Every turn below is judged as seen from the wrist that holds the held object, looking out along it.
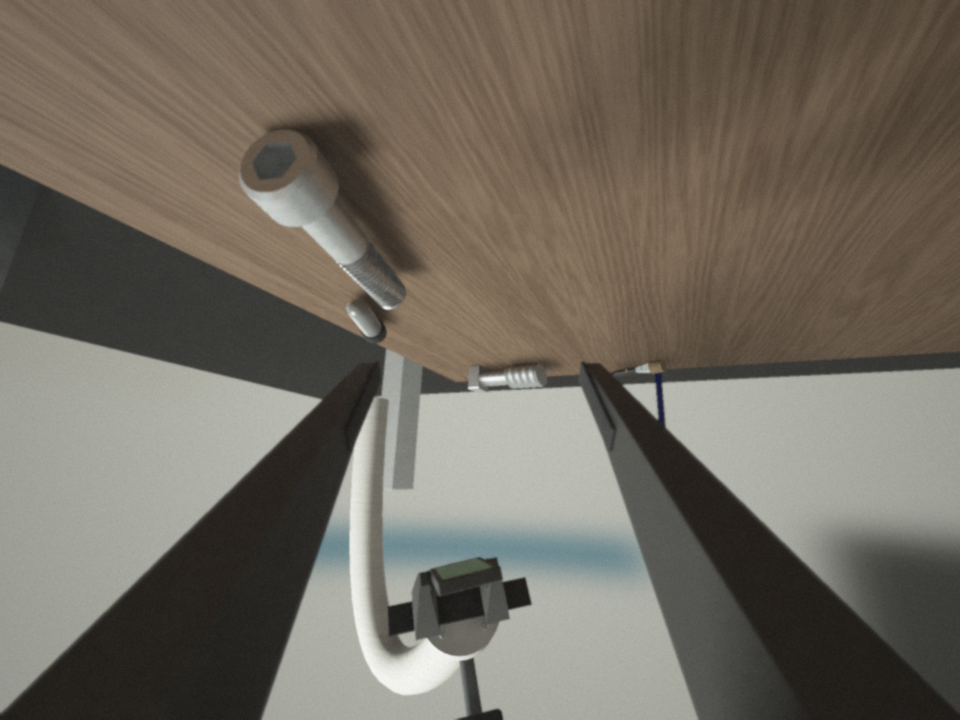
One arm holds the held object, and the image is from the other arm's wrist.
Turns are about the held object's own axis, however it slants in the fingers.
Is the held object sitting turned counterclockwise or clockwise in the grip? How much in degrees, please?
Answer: clockwise, 2°
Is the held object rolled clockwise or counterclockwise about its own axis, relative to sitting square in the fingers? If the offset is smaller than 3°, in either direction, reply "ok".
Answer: ok
